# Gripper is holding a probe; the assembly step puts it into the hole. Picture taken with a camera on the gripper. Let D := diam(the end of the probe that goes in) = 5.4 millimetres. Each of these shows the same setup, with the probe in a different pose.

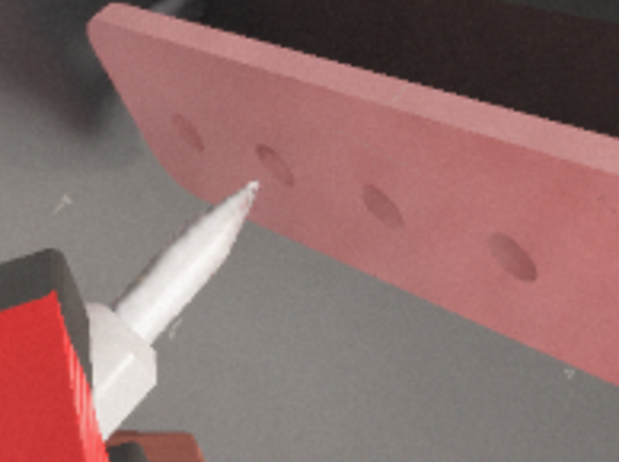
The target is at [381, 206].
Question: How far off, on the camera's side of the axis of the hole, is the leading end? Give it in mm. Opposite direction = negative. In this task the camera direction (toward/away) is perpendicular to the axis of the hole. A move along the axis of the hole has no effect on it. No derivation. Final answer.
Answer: -1.8
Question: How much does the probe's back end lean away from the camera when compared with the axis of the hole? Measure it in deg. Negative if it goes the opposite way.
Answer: 6.9
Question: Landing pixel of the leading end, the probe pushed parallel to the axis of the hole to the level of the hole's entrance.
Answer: [310, 137]
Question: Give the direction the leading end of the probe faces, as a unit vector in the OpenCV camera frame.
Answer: [0.67, -0.74, 0.08]

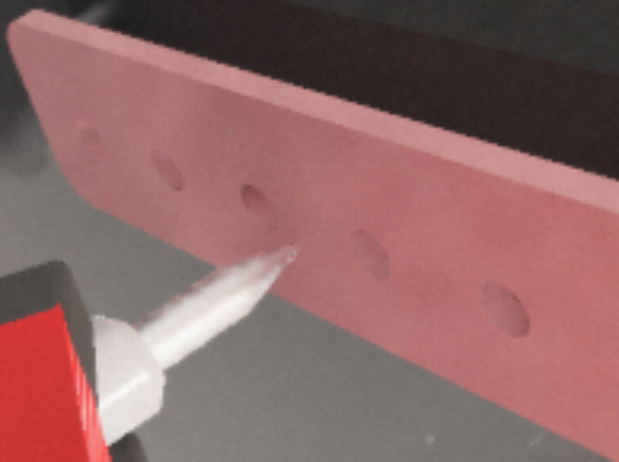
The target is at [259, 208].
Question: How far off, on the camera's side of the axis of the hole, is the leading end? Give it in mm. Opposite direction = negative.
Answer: 6.1
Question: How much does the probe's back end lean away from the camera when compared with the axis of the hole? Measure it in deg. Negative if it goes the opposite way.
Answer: 5.0
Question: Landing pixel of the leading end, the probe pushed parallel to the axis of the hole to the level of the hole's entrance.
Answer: [310, 237]
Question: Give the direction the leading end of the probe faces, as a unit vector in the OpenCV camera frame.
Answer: [0.82, -0.54, 0.20]
